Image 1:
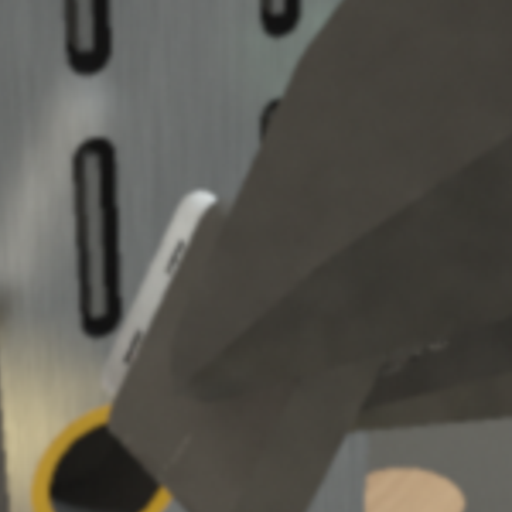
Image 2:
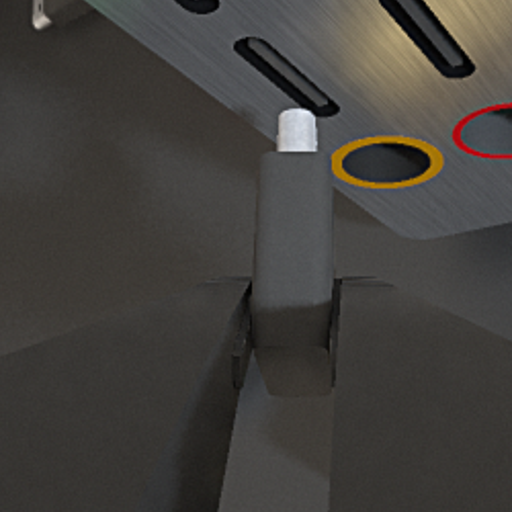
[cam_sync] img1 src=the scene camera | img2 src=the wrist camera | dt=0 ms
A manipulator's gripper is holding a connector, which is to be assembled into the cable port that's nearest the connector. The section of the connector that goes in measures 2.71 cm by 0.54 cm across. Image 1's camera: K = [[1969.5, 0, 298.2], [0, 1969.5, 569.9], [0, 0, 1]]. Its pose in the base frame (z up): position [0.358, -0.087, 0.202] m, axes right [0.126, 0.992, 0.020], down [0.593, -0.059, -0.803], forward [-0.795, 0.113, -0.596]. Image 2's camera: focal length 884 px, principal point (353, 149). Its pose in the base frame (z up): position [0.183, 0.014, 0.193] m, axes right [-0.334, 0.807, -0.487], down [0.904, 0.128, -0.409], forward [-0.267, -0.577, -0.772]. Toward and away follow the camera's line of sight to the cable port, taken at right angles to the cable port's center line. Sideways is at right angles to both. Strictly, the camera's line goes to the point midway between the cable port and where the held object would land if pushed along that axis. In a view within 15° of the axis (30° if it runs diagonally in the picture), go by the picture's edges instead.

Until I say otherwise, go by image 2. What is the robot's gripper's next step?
Turn the connector 29° counterclockwise, as seen from its rear end. Shift the connector 2.1 mm left. Then slide it straight in.
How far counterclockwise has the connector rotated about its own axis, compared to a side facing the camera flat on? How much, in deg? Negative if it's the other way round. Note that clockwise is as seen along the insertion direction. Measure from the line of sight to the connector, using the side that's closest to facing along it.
4
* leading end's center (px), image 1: (157, 294)
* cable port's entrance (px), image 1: (97, 240)
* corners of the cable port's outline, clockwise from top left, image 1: (70, 143), (115, 133), (123, 331), (80, 342)
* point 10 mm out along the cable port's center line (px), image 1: (133, 274)
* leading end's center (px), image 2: (300, 151)
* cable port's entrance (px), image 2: (289, 80)
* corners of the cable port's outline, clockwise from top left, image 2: (226, 44), (258, 33), (345, 111), (316, 120)
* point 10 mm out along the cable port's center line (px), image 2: (288, 132)
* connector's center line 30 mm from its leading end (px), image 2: (296, 334)
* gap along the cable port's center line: 13.1 mm
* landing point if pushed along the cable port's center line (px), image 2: (302, 81)
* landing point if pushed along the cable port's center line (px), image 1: (109, 248)
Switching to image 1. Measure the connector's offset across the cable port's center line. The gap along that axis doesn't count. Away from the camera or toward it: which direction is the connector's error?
Away from the camera.
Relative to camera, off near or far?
Far
